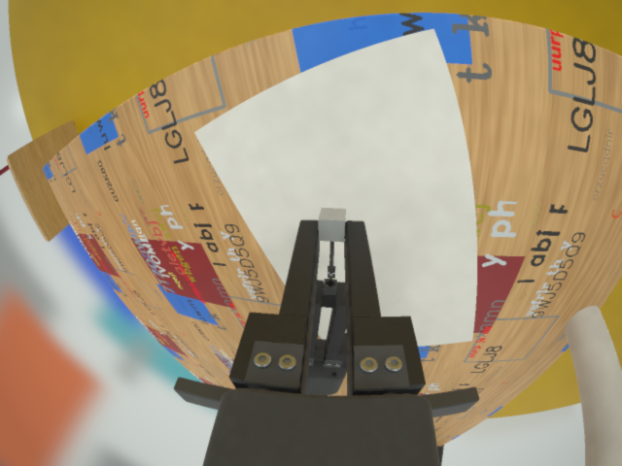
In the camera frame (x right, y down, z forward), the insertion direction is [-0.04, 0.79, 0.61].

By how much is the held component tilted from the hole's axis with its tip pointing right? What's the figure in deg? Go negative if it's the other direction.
5

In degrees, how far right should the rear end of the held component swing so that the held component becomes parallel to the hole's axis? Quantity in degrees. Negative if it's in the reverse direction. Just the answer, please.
5

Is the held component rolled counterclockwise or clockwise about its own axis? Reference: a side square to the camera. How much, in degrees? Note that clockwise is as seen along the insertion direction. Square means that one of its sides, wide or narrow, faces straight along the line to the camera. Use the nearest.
Unclear from this view: probably between 23° clockwise and 20° counterclockwise. I'd look again from closer, or from another side.

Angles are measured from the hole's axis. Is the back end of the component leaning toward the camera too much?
No

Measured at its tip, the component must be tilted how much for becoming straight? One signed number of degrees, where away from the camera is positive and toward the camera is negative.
+5°

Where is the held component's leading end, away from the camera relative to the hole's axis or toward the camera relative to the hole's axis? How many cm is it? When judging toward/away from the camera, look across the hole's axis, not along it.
0.0 cm

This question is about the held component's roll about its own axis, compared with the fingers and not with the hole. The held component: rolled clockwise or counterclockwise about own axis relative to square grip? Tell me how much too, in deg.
Unclear from this view: somewhere between 14° clockwise and 29° counterclockwise. I'd look again from closer, or from another side.

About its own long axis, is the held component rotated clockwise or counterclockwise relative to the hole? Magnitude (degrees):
Hard to tell from this view: somewhere between 8° clockwise and 34° counterclockwise. I'd look again from closer, or from another side.
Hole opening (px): (330, 283)
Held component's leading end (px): (331, 277)
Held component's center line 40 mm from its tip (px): (332, 227)
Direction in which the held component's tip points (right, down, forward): [0.03, 0.85, 0.52]
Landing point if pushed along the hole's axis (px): (330, 283)
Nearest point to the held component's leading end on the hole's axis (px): (331, 276)
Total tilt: 7°
